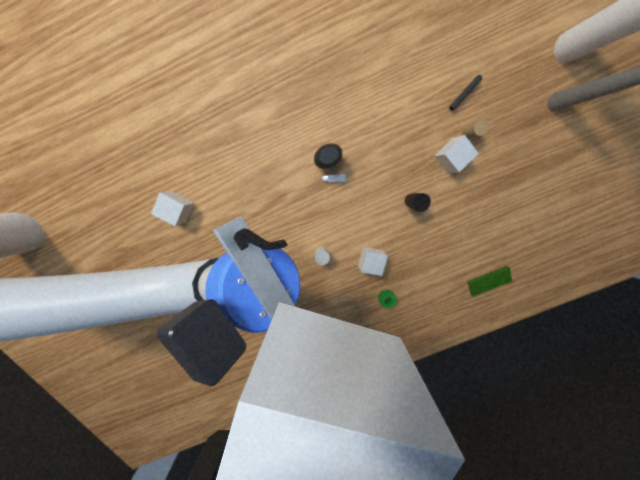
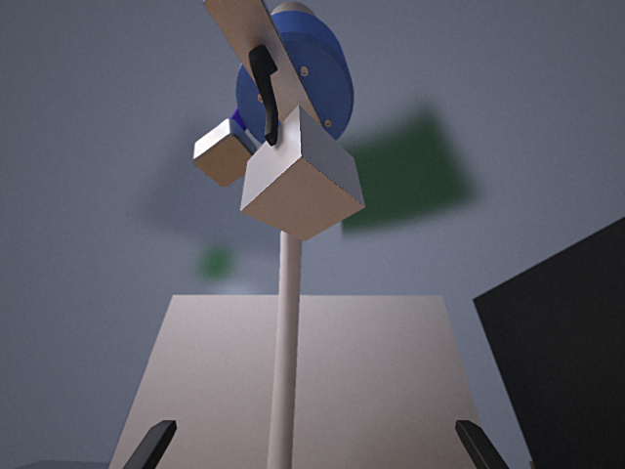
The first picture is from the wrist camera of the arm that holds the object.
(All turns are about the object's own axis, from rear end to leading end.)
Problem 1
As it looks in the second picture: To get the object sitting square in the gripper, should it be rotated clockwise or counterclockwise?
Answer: Clockwise
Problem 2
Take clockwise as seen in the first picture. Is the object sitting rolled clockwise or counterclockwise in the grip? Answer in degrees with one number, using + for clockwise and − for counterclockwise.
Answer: +18
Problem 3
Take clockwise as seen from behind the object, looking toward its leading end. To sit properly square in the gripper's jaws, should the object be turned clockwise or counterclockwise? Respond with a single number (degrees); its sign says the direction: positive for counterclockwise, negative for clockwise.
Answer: +18
